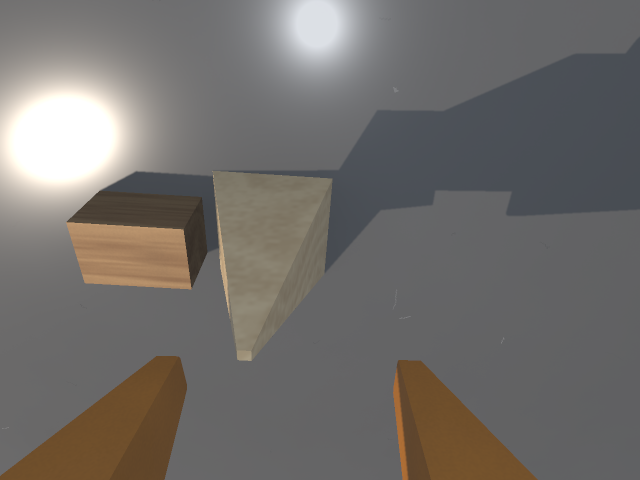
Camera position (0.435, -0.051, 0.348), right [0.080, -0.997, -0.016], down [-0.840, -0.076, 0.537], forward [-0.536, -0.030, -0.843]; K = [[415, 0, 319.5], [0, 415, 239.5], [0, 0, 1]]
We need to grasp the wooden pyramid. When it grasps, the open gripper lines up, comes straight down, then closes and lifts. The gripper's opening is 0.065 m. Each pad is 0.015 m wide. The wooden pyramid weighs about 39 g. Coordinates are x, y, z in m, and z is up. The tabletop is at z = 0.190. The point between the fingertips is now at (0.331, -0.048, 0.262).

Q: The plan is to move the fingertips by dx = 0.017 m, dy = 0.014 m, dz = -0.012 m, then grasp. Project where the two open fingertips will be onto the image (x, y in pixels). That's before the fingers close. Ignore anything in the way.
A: (144, 299) and (354, 302)

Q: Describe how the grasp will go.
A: It's held firmly, and lifts cleanly.
